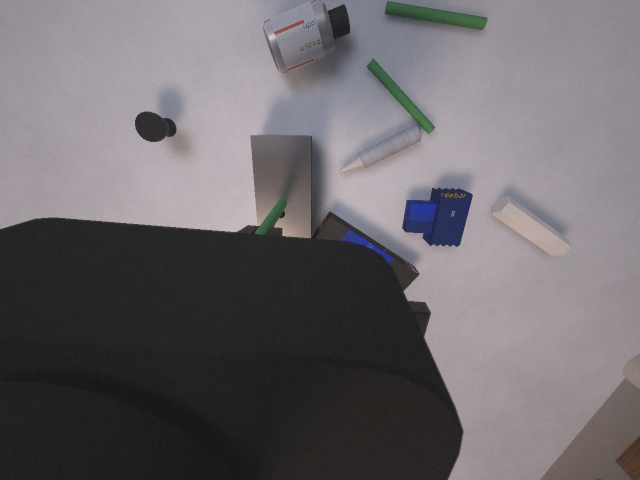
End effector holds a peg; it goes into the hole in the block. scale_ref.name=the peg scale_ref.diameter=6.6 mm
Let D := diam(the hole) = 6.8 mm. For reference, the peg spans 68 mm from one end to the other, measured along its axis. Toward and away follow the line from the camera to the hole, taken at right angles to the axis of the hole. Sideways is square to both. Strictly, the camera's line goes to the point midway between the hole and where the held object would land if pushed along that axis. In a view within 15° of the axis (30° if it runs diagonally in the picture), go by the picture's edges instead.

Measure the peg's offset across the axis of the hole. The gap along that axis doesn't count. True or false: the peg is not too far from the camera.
True
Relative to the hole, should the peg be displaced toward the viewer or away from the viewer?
Away from the viewer
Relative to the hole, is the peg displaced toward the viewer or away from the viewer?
Toward the viewer
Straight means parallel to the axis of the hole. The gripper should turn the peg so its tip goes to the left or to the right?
So the tip goes to the left.
